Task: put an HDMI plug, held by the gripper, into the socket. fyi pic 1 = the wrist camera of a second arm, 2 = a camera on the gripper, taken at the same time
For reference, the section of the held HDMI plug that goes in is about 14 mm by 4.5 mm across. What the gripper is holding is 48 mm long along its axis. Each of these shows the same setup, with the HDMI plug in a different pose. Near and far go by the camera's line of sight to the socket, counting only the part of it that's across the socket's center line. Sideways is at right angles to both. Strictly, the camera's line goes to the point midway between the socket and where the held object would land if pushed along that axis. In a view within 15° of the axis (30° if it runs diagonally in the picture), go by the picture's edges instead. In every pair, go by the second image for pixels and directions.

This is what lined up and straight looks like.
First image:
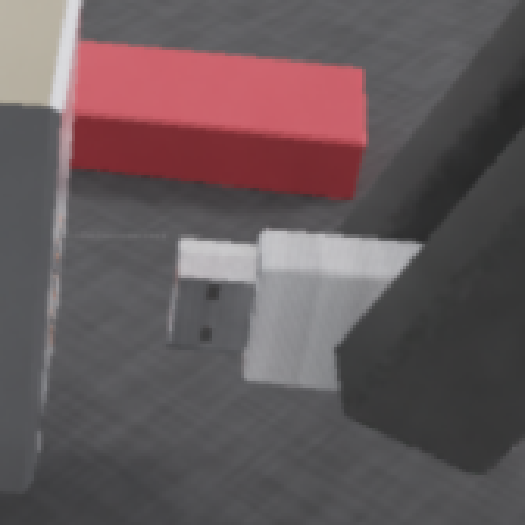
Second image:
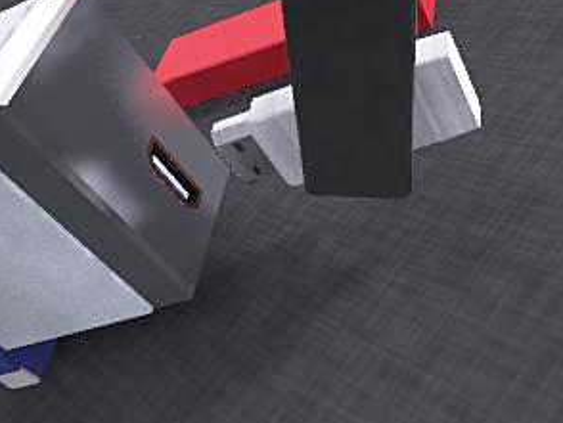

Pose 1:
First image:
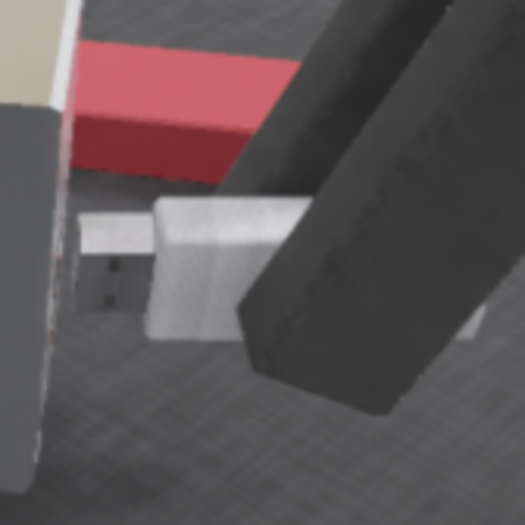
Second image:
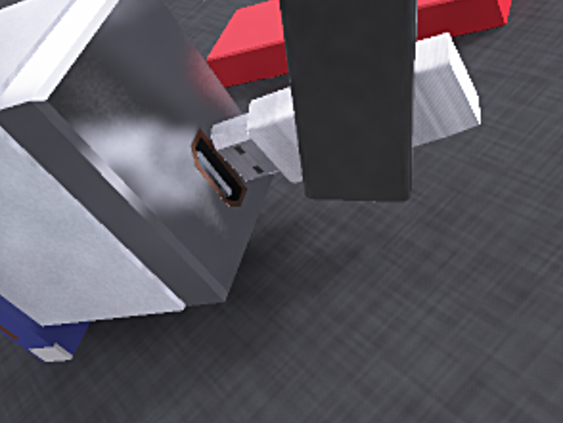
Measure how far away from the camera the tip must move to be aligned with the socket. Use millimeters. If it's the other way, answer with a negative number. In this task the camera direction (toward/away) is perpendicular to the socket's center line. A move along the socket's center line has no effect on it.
-2.6

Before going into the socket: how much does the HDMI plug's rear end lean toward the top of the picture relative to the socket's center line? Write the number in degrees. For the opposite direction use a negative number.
+5

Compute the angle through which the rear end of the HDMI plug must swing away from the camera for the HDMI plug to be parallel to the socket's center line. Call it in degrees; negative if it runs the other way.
-6

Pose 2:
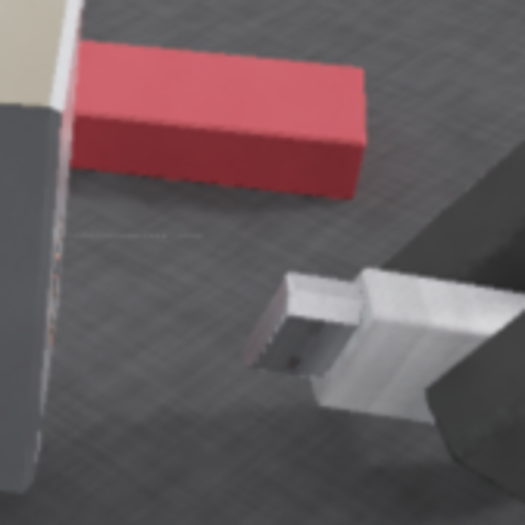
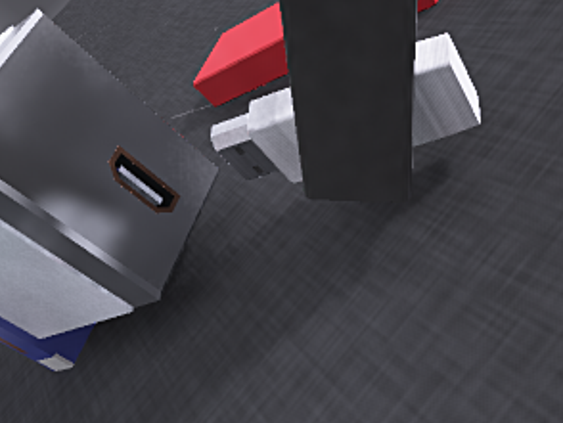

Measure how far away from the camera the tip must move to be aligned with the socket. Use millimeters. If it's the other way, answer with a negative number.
-1.8

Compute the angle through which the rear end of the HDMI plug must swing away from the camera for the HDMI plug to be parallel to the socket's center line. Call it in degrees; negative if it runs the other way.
-15

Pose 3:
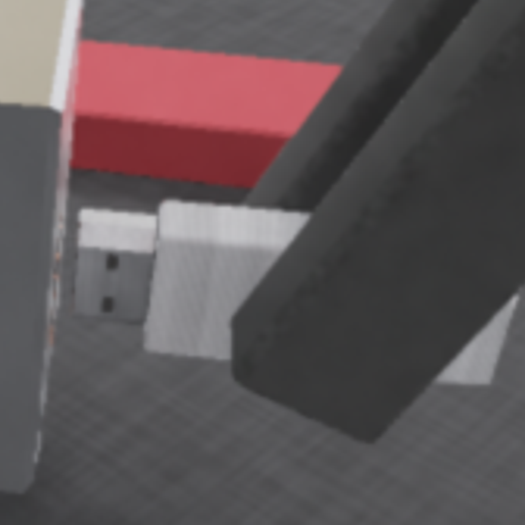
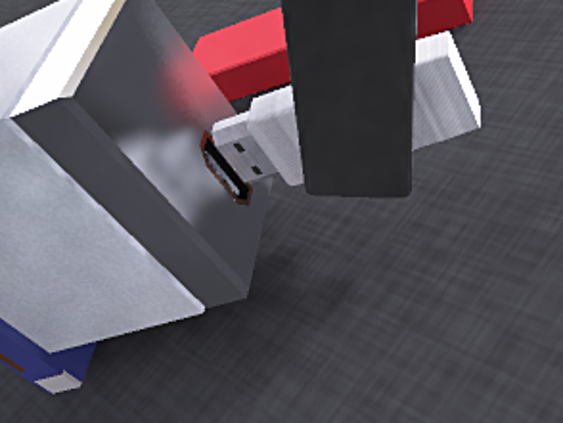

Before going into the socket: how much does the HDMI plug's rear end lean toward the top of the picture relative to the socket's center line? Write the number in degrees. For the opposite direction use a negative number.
0

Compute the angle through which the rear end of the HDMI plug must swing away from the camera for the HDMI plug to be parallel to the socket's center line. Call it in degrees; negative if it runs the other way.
+1
